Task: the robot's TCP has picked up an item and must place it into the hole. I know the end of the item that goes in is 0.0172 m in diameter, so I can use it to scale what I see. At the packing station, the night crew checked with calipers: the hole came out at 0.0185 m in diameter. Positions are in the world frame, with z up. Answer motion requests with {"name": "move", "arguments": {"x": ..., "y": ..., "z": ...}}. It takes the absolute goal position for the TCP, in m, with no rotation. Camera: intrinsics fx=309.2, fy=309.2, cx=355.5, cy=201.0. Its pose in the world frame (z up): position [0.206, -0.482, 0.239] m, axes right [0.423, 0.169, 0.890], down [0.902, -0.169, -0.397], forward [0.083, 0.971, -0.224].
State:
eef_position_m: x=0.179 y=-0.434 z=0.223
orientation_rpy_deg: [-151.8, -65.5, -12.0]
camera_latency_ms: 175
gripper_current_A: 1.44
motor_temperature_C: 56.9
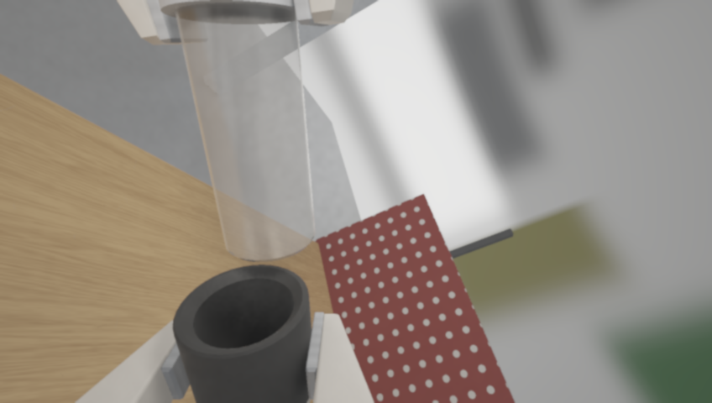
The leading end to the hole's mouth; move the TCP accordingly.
{"name": "move", "arguments": {"x": 0.187, "y": -0.439, "z": 0.215}}
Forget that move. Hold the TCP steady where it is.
{"name": "move", "arguments": {"x": 0.179, "y": -0.434, "z": 0.223}}
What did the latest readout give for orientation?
[-151.8, -65.5, -12.0]
